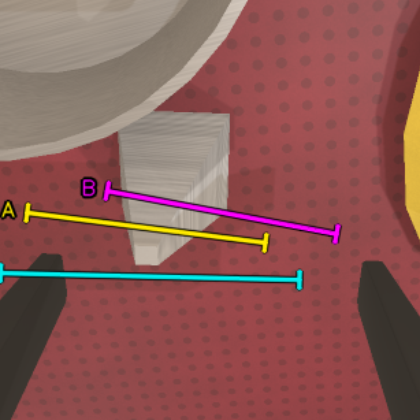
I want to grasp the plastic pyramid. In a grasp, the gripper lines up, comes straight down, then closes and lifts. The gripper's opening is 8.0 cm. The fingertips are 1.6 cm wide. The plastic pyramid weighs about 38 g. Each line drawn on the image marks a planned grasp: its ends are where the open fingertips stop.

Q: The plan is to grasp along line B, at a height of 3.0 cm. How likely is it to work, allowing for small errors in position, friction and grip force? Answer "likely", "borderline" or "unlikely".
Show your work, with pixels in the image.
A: Open fingertips: (107, 191) and (336, 234)
Way in: clear.
The fingers overlap it by 2.6 cm from their tips.
Width at the pads: 2.3 cm
Once gripped, the pads press on it about 20° from head-on.
Weight: about 38 g
Center of mass: (167, 183), 0.1 cm horizontally from the middle of where it's gripped
The pads can hold that.
Answer: likely
